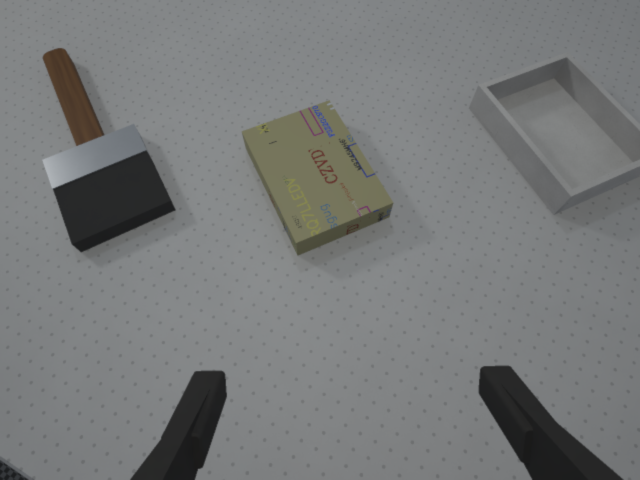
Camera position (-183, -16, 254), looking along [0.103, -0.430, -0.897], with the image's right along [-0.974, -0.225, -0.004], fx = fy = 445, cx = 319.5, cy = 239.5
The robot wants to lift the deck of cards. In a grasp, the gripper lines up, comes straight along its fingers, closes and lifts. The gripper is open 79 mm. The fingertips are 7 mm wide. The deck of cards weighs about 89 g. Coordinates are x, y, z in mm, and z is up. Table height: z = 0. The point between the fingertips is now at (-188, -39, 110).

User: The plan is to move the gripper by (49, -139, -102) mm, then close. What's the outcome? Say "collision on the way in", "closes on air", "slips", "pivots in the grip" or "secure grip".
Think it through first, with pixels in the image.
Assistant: Open fingertips: (252, 178) and (371, 176)
Their height above the table: 7 mm
Way in: a finger hits the deck of cards at (383, 186).
Answer: collision on the way in
